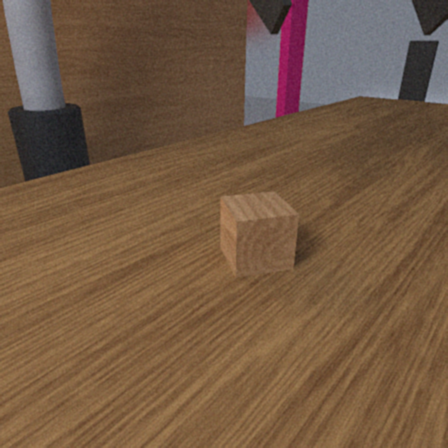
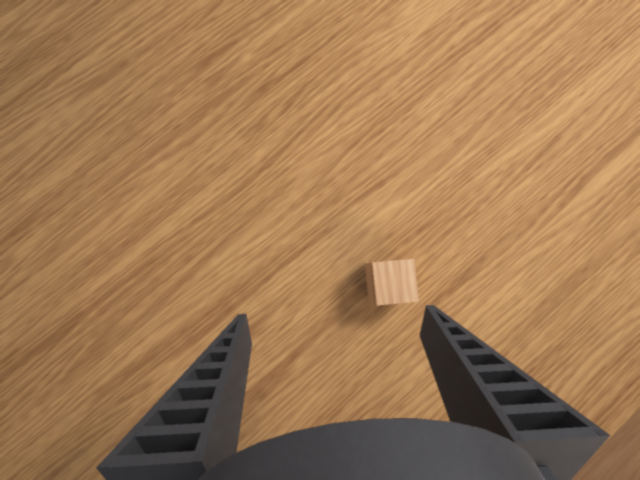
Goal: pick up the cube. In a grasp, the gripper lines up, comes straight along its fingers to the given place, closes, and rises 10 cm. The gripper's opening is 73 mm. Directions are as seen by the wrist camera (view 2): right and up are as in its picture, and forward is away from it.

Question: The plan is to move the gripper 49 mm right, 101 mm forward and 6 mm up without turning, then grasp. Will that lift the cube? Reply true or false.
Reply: true

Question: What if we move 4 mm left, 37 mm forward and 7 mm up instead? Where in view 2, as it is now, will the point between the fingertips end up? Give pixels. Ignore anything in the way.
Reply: (324, 293)

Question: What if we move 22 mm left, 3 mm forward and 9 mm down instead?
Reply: (285, 344)

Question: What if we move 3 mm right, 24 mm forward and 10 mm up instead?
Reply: (340, 291)

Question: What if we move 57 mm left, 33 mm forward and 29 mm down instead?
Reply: (226, 361)

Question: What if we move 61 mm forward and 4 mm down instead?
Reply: (331, 303)

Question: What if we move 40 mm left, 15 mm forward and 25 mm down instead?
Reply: (249, 369)

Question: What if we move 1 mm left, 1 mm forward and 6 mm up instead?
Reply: (334, 310)
